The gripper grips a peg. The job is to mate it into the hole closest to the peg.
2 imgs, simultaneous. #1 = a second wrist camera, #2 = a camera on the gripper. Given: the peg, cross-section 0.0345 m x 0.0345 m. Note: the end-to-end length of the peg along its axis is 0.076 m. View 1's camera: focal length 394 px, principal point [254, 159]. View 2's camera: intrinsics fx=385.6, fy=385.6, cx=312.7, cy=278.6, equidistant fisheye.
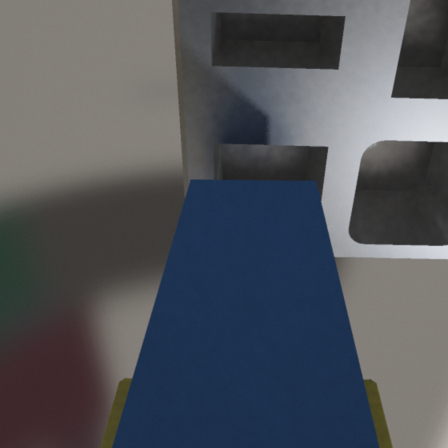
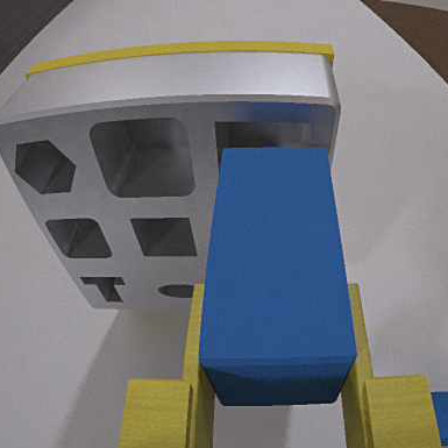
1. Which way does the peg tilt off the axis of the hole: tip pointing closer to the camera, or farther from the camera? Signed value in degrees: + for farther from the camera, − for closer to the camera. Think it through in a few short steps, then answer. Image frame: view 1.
Tip at [253, 227]
50 mm back along its center line: [249, 397]
If it were straight, that would be at [252, 395]
The difference has a component of 1.6 px farther from the camera
At about 3.22 px/mm, that's 1.6 / 3.22 = 0.5 mm
Its rear end leans asin(0.5 / 50) = 1° that way, so its tip points closer to the camera
=> -1

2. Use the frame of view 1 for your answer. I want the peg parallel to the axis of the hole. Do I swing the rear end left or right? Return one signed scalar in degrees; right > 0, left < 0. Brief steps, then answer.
Tip at [253, 227]
50 mm back along its center line: [249, 397]
If it were straight, that would be at [252, 395]
The difference has a component of 3.6 px left
At about 5.37 px/mm, that's 3.6 / 5.37 = 0.7 mm
Its rear end leans asin(0.7 / 50) = 1° that way, so its tip points right
=> 1

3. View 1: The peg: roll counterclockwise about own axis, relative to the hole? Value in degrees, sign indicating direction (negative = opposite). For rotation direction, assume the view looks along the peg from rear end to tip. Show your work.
Across its tip, its midline runs from [199, 226] to [307, 228]
Matched to the hole, that would run from [199, 225] to [307, 229]
So it's rolled about 1° counterclockwise
=> 1

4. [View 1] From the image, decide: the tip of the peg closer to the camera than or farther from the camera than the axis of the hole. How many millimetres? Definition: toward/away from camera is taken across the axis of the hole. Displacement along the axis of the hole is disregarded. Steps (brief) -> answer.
View 1: tip at [253, 227], hole at [268, 193]
View 2: tip at [274, 183], hole at [262, 159]
Let g be the gap along the axis, d the offset away from view 1's camera, and s the offset to the right in view 1
s ≈ -5.1 mm
In view 1 it looks 9.8 mm out along the axis: 0.55 g + 0.84 d + 0.03 s = 9.8
In view 2 it looks 8.6 mm out along the axis: 0.62 g - 0.78 d + 0.08 s = 8.6
Solving: g = 16.1 mm, d = 1.3 mm
=> Farther, 1.3 mm
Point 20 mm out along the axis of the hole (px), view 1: [270, 231]
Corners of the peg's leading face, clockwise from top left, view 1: [195, 180], [311, 182], [303, 268], [202, 266]
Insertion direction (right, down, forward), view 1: [0.00, -0.47, 0.88]
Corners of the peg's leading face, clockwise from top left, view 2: [227, 148], [322, 148], [315, 213], [234, 214]
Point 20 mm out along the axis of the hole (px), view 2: [260, 193]
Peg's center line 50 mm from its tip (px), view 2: [275, 301]
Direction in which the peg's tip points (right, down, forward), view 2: [-0.07, -0.82, 0.56]
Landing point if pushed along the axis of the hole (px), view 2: [275, 156]
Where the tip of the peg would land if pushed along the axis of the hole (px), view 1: [253, 197]
